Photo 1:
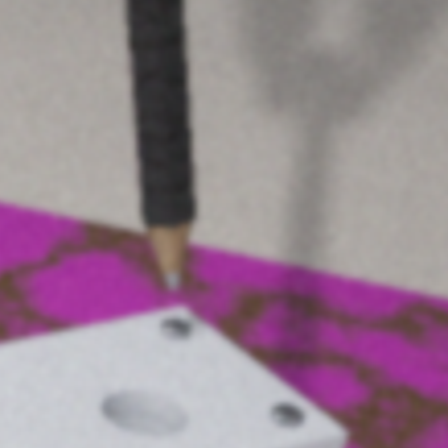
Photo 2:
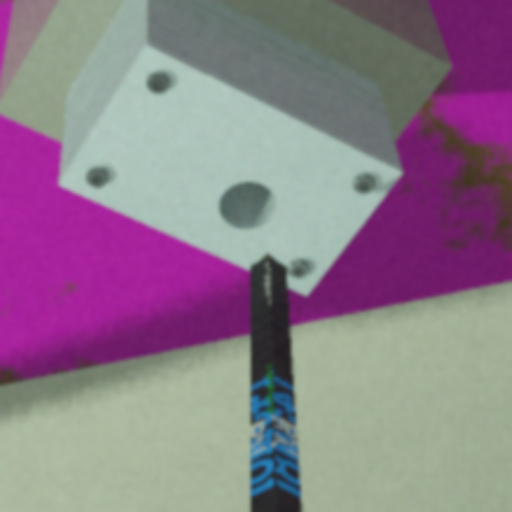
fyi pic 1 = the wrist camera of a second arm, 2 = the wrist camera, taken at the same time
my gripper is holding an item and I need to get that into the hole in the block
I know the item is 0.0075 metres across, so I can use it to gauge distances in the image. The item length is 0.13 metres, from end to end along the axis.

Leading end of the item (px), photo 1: (173, 287)
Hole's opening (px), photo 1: (144, 412)
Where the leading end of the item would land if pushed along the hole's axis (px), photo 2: (261, 202)
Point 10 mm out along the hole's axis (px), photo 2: (250, 236)
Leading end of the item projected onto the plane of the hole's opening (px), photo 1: (147, 402)
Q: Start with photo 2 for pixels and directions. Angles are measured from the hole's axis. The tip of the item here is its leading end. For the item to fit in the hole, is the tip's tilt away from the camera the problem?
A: Yes
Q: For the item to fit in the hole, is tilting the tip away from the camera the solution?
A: No
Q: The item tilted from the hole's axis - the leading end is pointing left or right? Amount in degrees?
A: 2 degrees right
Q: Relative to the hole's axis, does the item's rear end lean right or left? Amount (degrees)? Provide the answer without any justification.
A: 2 degrees left
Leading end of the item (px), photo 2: (267, 254)
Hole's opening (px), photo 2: (247, 205)
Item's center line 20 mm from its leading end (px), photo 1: (163, 138)
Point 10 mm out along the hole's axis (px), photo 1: (159, 346)
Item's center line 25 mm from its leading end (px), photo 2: (269, 311)
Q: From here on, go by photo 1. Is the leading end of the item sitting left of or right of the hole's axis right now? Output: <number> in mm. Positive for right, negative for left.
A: 0
